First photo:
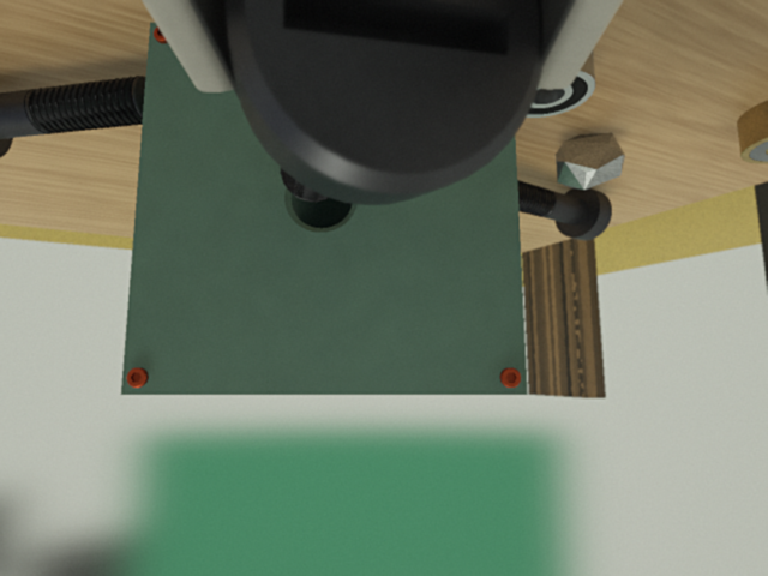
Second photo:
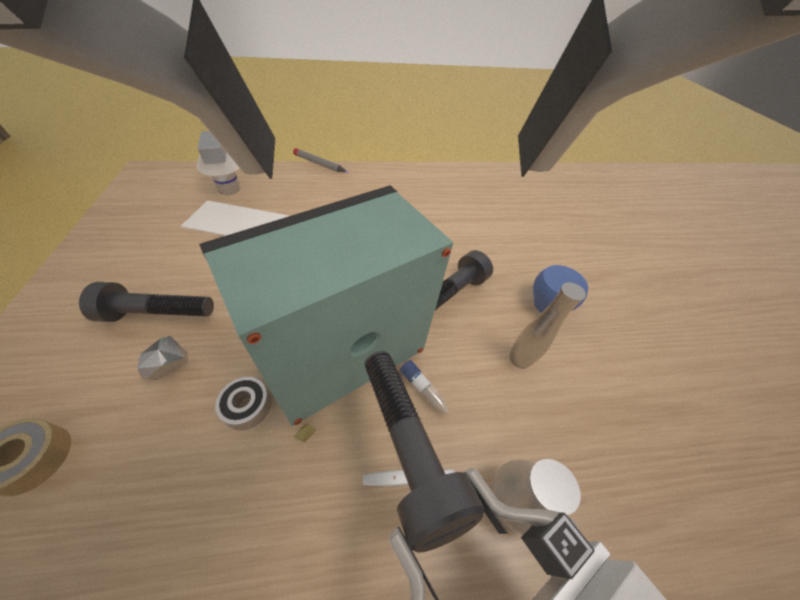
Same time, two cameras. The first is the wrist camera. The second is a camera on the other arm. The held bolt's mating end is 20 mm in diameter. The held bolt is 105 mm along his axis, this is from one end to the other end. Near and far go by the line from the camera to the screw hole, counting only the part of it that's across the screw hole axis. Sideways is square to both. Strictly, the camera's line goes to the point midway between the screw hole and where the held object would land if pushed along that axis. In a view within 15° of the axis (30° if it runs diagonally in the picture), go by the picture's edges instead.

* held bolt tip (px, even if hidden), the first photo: (311, 170)
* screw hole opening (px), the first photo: (321, 196)
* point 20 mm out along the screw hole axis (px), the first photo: (313, 174)
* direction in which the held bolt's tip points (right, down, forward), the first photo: [-0.22, -0.07, 0.97]
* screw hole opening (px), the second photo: (365, 344)
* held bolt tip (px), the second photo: (377, 360)
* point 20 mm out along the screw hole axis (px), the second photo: (380, 366)
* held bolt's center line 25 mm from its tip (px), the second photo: (389, 389)
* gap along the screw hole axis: 14 mm
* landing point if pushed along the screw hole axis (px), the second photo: (367, 345)
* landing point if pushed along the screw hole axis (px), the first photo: (316, 186)
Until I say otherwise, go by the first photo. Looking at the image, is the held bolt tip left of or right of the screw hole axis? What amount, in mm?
0 mm
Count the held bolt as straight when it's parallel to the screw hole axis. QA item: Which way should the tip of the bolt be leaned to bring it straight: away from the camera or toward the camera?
The tip should be leaned 17° toward the camera.
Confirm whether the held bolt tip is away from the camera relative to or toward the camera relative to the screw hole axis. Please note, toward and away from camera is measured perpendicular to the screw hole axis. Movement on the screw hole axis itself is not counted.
away
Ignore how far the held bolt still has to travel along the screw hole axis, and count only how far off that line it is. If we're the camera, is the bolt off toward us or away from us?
away from us
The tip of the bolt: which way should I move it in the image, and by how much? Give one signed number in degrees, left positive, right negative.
-8°
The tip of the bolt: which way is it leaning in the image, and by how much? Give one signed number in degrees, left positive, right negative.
8°
